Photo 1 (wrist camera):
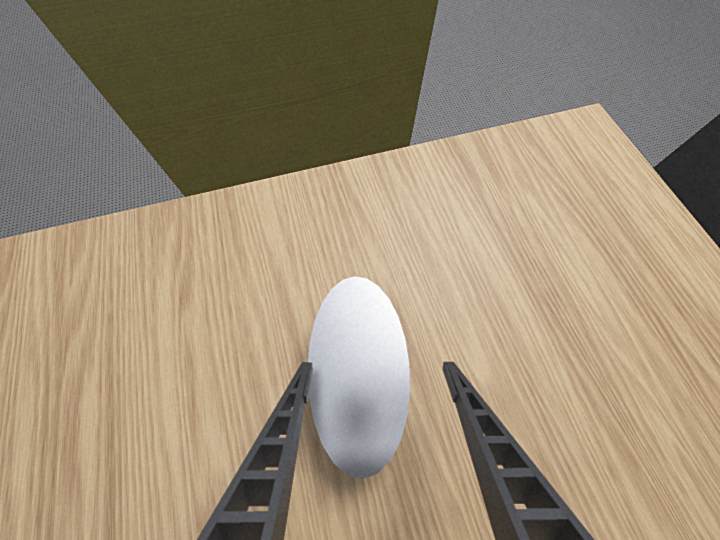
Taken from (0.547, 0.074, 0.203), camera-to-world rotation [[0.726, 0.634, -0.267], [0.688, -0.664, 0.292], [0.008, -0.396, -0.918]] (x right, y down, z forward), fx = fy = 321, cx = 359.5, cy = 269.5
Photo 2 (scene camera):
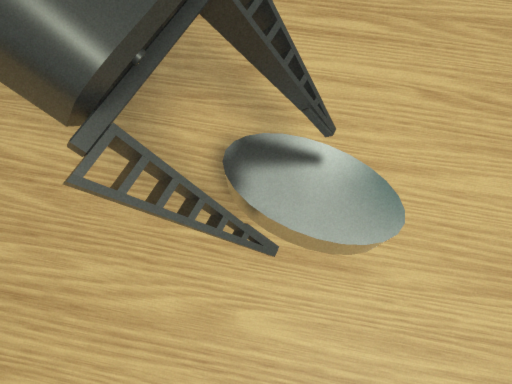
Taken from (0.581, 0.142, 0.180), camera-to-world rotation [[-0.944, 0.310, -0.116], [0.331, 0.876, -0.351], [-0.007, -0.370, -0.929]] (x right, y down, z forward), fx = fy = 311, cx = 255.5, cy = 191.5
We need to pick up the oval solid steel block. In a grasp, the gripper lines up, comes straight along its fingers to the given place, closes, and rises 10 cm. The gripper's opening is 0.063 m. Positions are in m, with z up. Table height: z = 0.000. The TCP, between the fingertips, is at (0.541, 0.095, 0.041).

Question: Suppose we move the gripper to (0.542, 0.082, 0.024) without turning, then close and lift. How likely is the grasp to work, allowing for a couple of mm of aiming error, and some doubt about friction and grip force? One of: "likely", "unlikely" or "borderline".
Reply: borderline
